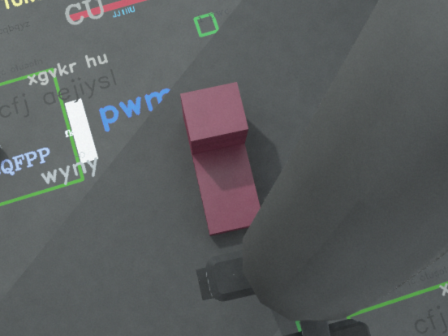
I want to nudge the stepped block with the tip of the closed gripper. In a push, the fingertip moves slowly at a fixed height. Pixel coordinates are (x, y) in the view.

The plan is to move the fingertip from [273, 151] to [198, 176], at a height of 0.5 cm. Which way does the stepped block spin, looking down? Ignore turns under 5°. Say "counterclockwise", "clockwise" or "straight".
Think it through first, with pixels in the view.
In the view, it goes mostly left.
The center of mass is at [217, 142]. Projected to the push's height, it's at [217, 148].
The push's line passes below the center of mass.
Pushing left, below the center of mass, turns it clockwise.
Answer: clockwise
